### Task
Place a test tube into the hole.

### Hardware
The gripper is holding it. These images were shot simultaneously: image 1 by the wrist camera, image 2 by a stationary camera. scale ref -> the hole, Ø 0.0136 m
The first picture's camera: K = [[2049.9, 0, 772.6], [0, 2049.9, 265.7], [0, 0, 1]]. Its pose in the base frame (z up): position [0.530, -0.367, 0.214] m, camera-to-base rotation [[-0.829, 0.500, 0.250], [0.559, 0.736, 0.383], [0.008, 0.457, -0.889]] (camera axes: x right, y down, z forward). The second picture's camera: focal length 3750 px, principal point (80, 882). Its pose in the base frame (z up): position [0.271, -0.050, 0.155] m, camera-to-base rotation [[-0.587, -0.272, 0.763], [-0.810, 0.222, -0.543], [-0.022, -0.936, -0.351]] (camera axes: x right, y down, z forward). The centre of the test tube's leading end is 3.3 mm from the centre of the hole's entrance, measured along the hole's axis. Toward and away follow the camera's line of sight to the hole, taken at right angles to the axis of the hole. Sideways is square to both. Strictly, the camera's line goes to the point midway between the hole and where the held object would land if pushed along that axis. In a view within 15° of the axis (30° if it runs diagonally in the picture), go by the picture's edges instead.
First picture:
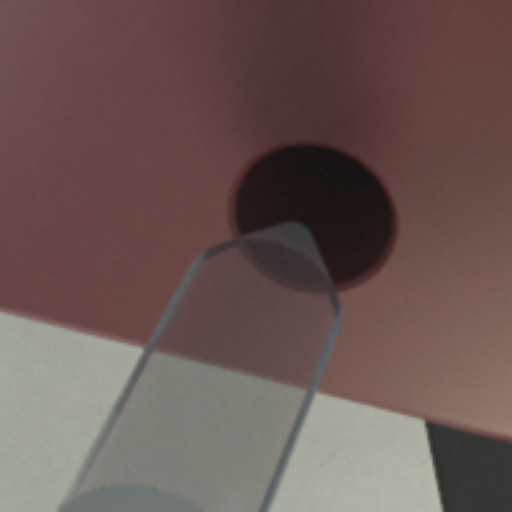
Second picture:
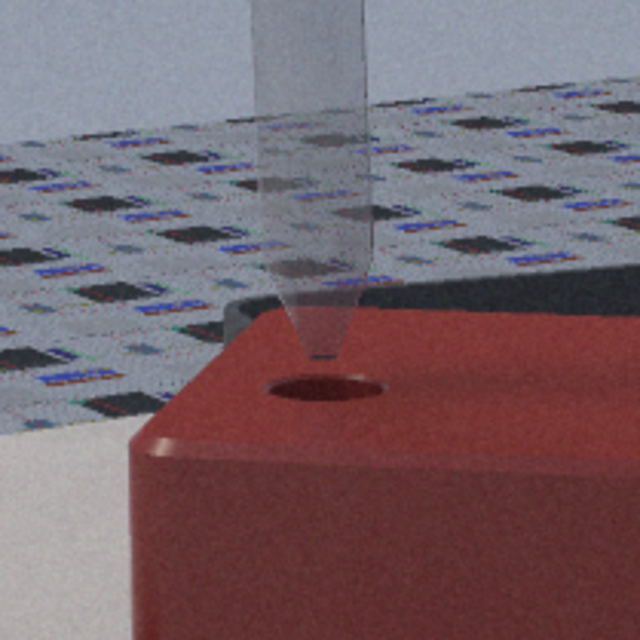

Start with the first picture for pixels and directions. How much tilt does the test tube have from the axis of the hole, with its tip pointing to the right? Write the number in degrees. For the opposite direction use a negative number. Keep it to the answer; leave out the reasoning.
0
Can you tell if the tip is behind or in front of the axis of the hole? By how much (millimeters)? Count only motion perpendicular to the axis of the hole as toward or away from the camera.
0.7 mm behind
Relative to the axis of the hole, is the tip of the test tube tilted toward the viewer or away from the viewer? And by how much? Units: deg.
3 degrees toward
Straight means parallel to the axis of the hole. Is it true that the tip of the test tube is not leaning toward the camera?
No
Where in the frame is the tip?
(293, 238)
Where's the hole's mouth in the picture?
(312, 219)
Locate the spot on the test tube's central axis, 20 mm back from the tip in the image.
(234, 365)
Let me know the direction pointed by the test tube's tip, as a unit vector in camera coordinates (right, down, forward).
[0.02, -0.50, 0.87]
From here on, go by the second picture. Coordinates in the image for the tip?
(323, 357)
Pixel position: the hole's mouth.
(326, 387)
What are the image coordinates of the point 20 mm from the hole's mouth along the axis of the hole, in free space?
(326, 216)
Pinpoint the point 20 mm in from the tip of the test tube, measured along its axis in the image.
(315, 185)
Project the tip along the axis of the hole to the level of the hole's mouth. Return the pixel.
(323, 385)
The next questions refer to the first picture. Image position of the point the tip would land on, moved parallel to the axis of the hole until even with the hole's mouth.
(300, 221)
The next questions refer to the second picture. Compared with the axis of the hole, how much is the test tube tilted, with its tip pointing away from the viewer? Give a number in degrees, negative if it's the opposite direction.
-1
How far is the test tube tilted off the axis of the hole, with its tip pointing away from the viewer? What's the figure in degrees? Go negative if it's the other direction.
-1
